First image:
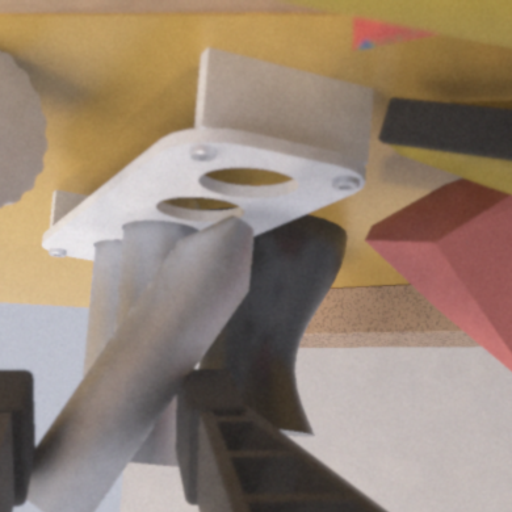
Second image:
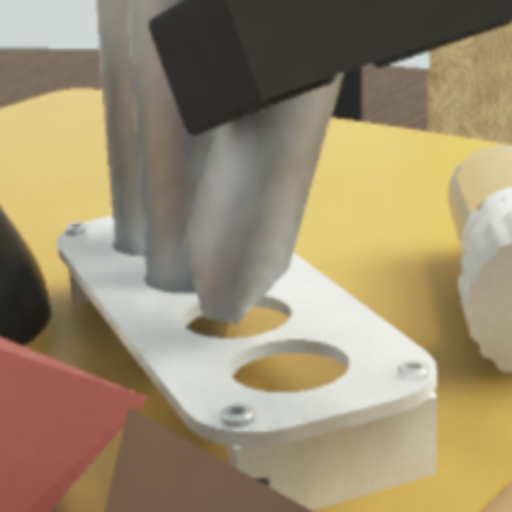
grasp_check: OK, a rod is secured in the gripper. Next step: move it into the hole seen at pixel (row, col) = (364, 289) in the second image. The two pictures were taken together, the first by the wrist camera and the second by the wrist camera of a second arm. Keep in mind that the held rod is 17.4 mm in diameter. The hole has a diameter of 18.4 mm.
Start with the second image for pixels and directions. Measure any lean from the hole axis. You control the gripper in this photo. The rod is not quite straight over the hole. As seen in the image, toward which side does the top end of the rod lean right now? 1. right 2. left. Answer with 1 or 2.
1
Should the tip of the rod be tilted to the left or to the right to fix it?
The tip should be tilted to the right.
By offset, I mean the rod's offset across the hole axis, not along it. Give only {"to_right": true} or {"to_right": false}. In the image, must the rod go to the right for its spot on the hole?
{"to_right": true}
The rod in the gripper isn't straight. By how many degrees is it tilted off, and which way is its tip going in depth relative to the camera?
24.5°, tip toward the camera
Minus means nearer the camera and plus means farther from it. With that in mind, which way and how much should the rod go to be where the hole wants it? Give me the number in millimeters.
-10.3 mm
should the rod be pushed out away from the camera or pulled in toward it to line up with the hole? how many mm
pulled in toward the camera, 10.3 mm
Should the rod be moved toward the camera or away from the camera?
toward the camera
